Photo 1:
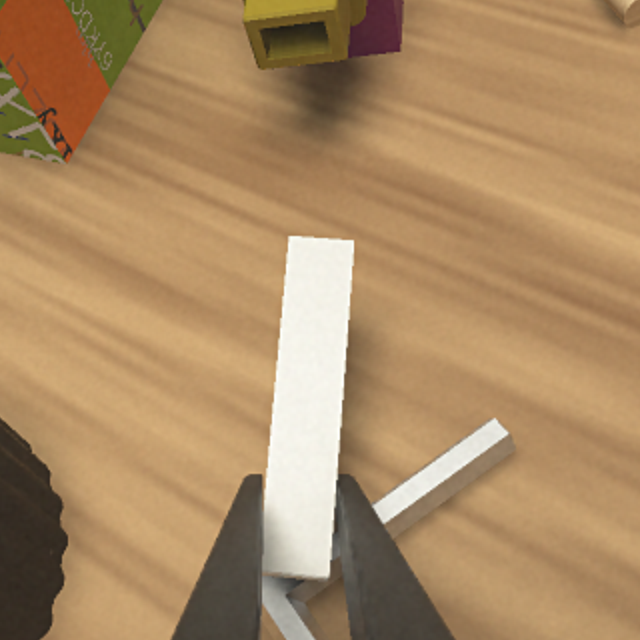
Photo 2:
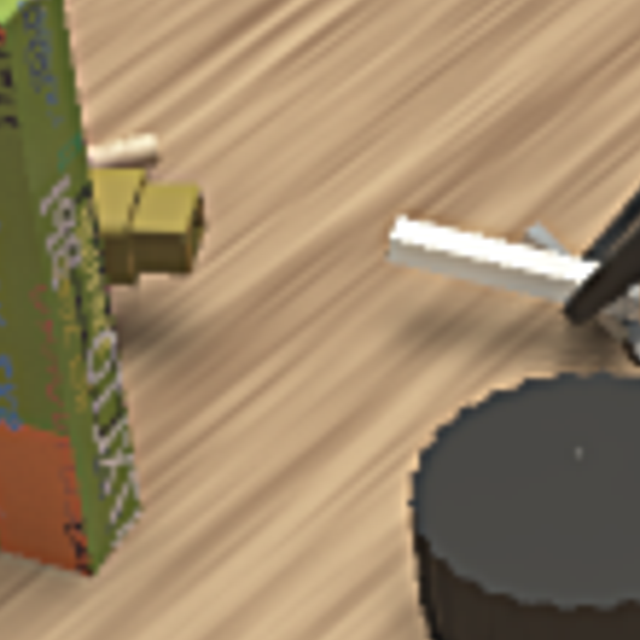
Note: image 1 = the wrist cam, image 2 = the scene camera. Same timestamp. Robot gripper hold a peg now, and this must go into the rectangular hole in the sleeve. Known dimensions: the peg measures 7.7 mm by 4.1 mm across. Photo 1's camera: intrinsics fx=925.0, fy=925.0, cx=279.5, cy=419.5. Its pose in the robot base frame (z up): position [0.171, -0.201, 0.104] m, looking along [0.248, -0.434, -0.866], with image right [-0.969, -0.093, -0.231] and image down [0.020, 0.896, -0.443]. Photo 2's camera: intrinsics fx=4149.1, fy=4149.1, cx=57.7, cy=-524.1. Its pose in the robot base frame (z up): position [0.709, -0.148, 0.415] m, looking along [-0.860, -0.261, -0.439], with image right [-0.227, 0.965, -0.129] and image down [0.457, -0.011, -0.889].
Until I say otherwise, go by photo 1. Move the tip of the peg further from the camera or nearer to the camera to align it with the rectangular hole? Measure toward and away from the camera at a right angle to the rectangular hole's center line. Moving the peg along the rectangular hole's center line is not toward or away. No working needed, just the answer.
Nearer
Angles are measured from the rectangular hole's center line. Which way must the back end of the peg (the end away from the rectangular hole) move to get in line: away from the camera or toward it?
Toward it
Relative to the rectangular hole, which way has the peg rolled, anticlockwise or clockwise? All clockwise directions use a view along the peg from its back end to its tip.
Clockwise
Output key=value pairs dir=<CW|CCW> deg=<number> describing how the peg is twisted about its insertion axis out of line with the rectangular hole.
dir=CW deg=14
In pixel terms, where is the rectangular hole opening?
(295, 40)
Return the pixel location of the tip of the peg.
(321, 244)
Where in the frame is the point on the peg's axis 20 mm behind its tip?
(307, 406)
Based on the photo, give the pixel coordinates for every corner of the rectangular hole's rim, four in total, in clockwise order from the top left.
(258, 29), (324, 20), (331, 52), (268, 60)
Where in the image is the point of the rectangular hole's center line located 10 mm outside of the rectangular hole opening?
(288, 97)
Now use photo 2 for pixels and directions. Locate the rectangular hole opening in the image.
(196, 230)
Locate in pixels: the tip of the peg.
(392, 239)
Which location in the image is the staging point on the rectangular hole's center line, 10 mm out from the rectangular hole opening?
(258, 232)
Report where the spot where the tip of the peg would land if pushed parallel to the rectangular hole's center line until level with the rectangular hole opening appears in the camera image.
(205, 232)
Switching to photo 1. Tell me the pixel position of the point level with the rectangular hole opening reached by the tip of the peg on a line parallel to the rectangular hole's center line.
(337, 61)
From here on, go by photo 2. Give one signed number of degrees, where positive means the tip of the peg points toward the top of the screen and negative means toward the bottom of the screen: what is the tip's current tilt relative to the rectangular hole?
11
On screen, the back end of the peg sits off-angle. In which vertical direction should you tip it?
Up
